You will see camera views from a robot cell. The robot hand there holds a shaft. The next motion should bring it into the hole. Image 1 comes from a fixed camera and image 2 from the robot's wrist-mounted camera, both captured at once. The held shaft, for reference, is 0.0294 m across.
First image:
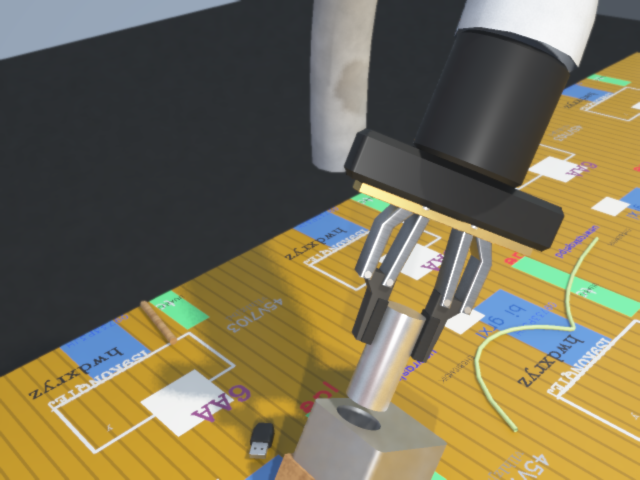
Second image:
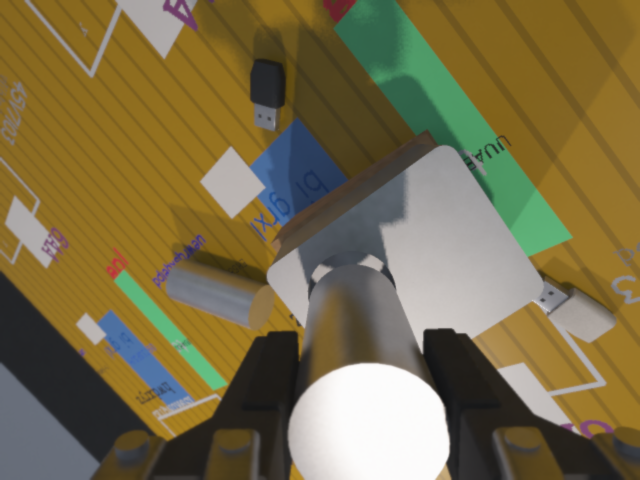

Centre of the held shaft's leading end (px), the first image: x=366, y=399
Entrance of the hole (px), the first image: x=358, y=417
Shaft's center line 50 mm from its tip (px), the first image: x=395, y=331
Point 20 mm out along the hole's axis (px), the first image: x=370, y=390
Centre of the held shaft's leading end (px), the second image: x=353, y=307
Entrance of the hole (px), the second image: x=351, y=294
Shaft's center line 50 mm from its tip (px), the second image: x=363, y=392
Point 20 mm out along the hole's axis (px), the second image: x=353, y=315
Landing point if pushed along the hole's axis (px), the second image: x=352, y=294
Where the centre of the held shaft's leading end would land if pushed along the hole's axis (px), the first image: x=359, y=417
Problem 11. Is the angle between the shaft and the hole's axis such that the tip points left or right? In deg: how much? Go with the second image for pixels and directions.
Left, 1°
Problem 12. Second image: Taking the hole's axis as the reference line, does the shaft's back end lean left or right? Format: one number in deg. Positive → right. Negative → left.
1
